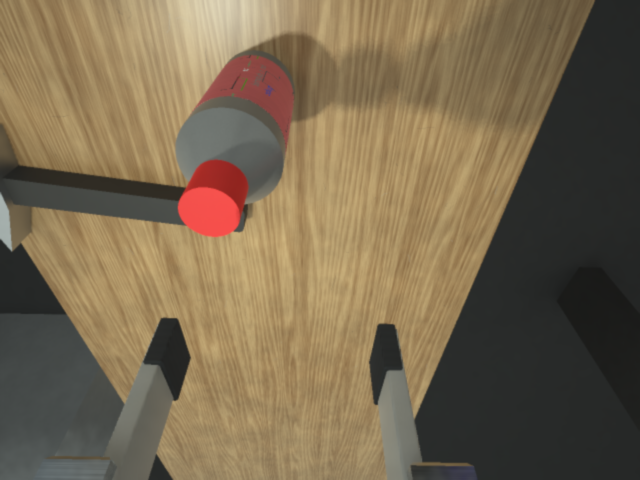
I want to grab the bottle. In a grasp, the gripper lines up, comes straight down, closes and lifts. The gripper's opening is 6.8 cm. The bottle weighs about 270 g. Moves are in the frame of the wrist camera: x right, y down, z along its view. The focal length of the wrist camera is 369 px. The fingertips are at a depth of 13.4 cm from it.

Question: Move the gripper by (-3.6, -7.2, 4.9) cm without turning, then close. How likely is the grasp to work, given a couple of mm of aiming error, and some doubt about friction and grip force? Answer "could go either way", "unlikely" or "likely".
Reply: likely

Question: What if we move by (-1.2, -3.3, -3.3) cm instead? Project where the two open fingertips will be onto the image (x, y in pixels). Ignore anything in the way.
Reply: (94, 250) and (345, 258)

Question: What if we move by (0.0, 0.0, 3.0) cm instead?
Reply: (210, 320) and (363, 324)

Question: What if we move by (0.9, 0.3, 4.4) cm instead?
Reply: (237, 321) and (378, 325)

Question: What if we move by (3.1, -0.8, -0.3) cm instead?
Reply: (270, 318) and (461, 323)
